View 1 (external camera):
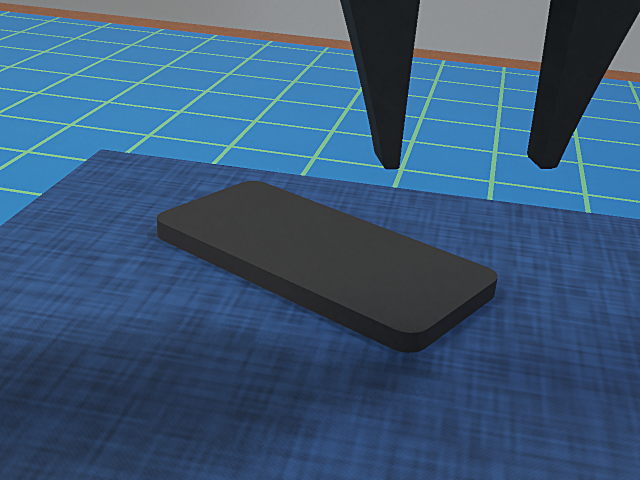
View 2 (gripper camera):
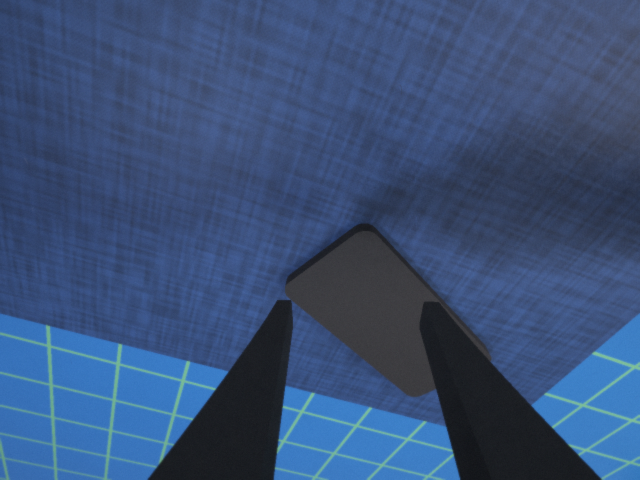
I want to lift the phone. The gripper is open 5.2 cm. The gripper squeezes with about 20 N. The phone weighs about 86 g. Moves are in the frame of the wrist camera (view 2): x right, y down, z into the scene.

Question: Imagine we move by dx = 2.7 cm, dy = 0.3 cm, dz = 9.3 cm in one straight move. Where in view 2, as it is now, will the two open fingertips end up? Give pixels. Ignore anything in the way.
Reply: [343, 287] and [420, 288]

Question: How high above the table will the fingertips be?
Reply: 0.3 cm

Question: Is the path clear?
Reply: No.

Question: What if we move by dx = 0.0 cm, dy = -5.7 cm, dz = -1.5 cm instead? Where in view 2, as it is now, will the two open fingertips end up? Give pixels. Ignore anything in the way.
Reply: [289, 162] and [434, 161]

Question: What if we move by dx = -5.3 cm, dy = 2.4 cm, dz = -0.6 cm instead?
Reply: [155, 377] and [288, 379]
